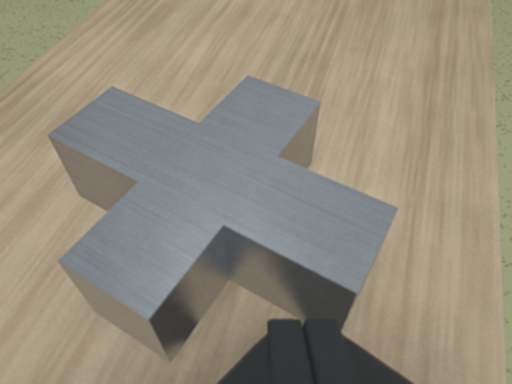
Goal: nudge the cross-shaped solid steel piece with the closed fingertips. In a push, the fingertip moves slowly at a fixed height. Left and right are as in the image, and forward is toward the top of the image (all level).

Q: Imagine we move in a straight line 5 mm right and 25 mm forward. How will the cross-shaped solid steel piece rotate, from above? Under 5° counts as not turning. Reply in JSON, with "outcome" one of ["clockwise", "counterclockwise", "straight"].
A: {"outcome": "counterclockwise"}

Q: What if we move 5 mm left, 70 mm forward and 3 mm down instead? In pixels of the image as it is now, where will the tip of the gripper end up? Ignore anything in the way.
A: (272, 143)

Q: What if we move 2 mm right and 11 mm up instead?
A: (316, 329)
